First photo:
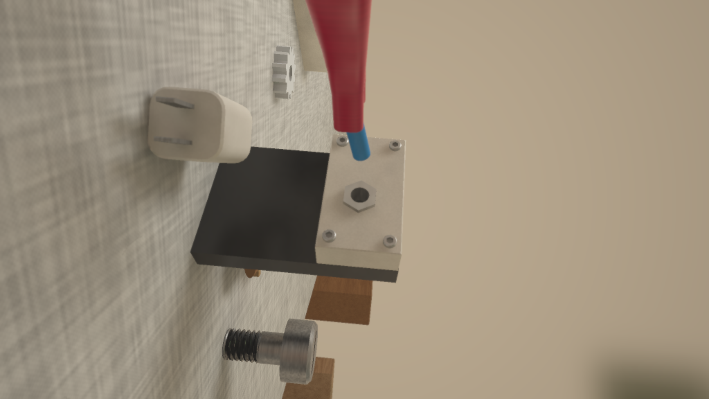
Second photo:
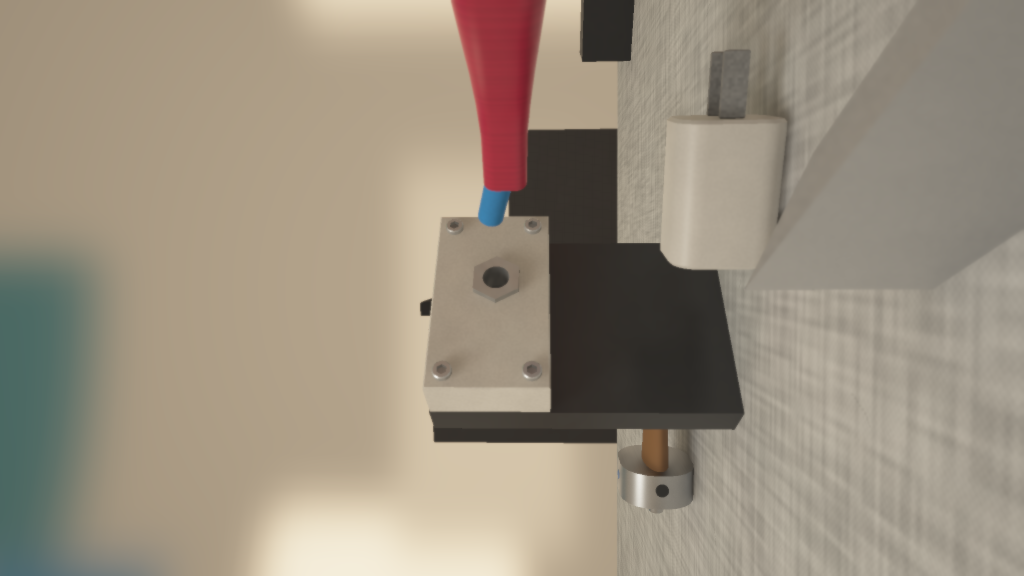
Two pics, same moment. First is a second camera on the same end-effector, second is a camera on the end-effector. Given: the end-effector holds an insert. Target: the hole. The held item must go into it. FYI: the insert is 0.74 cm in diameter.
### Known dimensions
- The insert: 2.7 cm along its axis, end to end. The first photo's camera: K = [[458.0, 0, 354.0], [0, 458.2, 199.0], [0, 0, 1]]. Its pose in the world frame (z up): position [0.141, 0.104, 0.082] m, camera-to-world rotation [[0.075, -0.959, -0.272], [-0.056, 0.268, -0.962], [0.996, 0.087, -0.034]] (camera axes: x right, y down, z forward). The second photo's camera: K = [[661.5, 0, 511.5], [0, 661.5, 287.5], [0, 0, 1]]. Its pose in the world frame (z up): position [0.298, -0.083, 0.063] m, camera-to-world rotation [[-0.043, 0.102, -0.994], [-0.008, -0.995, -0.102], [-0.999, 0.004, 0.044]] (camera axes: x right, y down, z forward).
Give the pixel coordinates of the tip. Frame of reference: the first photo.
[361, 154]
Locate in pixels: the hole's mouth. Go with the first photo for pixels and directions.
[359, 195]
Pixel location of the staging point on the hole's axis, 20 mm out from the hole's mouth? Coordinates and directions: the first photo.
[361, 168]
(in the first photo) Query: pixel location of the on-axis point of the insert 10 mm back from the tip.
[357, 137]
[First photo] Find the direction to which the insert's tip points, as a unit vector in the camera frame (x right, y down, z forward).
[0.18, 0.60, 0.78]
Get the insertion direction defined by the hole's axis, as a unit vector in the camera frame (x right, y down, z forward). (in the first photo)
[-0.02, 0.56, 0.83]
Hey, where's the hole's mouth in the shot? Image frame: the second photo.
[496, 277]
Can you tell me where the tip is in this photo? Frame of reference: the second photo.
[490, 216]
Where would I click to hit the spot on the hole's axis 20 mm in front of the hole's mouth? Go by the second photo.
[492, 238]
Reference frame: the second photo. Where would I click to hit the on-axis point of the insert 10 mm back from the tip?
[495, 194]
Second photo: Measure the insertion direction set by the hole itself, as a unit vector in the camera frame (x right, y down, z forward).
[0.04, 0.56, 0.83]
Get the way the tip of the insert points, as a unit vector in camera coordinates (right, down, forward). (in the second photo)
[-0.17, 0.52, 0.84]
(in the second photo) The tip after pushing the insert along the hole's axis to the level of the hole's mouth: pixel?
[496, 276]
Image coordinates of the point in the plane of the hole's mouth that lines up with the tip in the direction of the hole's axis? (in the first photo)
[359, 195]
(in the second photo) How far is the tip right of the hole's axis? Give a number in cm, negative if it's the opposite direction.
0.02
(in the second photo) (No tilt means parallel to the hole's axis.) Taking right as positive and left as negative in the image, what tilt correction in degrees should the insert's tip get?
12°
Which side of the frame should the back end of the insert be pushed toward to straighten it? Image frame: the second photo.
Left
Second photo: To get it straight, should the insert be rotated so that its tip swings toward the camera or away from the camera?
Toward the camera
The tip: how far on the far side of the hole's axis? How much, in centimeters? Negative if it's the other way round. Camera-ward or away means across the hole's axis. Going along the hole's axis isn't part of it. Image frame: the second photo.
0.03
